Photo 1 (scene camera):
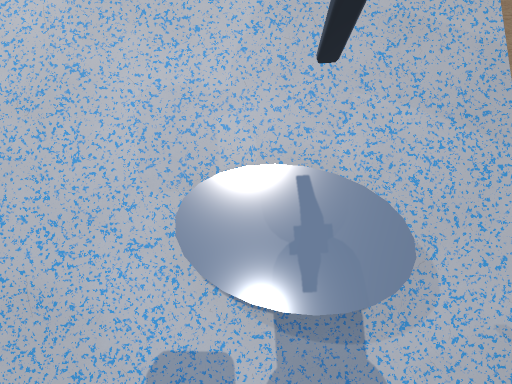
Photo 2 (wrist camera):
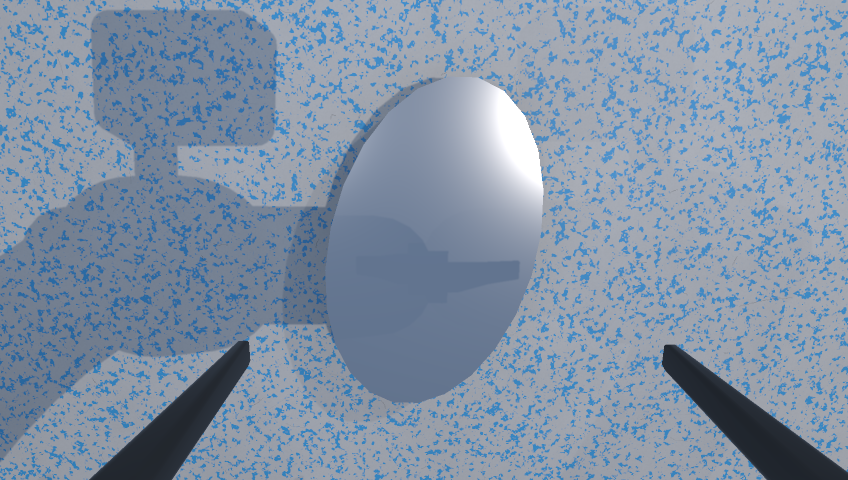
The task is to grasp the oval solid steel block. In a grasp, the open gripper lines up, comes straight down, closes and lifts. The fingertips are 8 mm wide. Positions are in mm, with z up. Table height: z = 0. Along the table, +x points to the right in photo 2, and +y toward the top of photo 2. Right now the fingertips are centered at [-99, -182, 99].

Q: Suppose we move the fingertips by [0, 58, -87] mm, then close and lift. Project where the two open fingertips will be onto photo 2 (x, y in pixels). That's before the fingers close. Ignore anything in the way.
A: [304, 114] and [581, 117]

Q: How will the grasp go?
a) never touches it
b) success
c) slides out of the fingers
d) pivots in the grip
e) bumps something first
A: c

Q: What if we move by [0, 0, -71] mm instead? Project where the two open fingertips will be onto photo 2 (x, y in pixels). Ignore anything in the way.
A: [306, 270] and [585, 272]

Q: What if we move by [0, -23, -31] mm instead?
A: [284, 373] and [614, 376]
